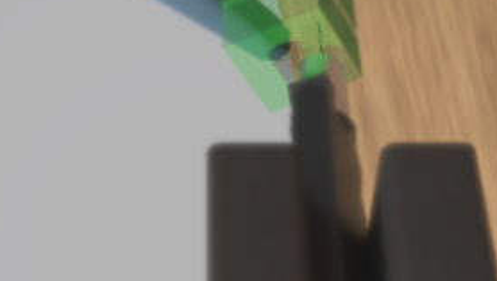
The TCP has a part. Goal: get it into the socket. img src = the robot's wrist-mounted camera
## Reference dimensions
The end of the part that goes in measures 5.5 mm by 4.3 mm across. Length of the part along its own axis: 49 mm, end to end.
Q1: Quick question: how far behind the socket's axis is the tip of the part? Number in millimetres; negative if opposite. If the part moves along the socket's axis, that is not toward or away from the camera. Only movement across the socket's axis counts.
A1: -0.5
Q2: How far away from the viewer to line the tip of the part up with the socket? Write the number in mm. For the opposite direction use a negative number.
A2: +0.5
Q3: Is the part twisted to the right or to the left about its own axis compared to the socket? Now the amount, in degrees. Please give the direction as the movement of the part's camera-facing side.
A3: Right, 3°
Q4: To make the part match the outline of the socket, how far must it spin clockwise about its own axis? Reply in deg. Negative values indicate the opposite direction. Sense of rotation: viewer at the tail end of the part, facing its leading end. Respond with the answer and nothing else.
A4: -3
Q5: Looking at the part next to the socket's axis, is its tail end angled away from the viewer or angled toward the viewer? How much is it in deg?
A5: 0°
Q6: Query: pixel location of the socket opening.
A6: (293, 62)
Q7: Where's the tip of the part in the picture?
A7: (319, 72)
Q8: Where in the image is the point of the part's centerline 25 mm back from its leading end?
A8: (335, 260)
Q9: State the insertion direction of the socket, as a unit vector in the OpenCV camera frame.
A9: [-0.01, -0.79, 0.61]
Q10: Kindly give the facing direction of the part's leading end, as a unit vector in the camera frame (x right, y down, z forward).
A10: [0.00, -0.78, 0.62]
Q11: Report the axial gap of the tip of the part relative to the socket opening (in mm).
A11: 2.3 mm
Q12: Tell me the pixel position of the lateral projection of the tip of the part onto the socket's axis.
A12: (294, 78)
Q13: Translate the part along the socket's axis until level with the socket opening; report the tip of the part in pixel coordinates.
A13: (318, 57)
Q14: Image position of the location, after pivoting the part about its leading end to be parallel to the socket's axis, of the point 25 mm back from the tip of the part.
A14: (337, 261)
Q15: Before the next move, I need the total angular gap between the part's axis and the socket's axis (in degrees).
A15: 1°
